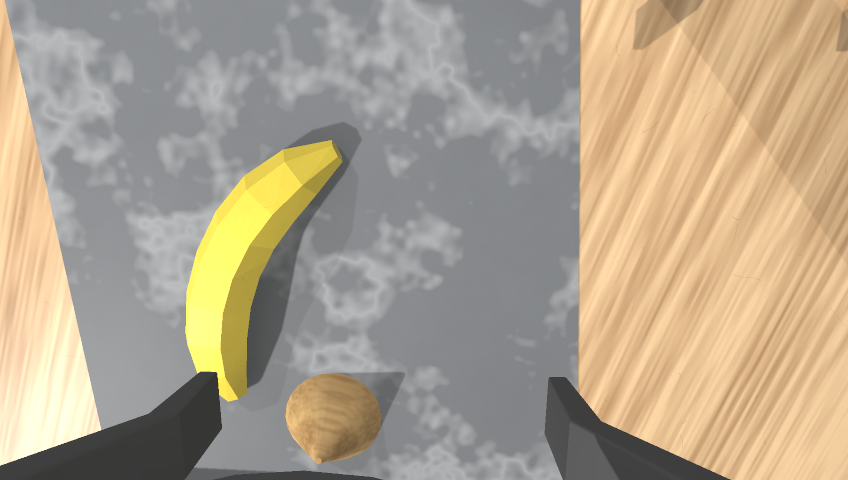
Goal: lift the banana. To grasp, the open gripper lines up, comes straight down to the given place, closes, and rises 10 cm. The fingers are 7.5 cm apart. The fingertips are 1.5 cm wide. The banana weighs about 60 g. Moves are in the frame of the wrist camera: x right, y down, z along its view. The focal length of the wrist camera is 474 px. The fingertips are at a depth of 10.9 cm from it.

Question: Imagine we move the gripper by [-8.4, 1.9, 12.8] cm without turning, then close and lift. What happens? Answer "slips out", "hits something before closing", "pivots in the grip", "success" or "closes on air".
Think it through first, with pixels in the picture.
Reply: Open fingertips: [160, 352] and [310, 354]
Their height above the table: 0.3 cm
Way in: clear.
The fingers overlap it by 2.0 cm from their tips.
Width at the pads: 2.6 cm
Once gripped, the pads press on it about 10° from head-on.
Weight: about 60 g
Center of mass: [240, 268], 5.0 cm horizontally from the middle of where it's gripped
The pads can hold that.
Answer: success
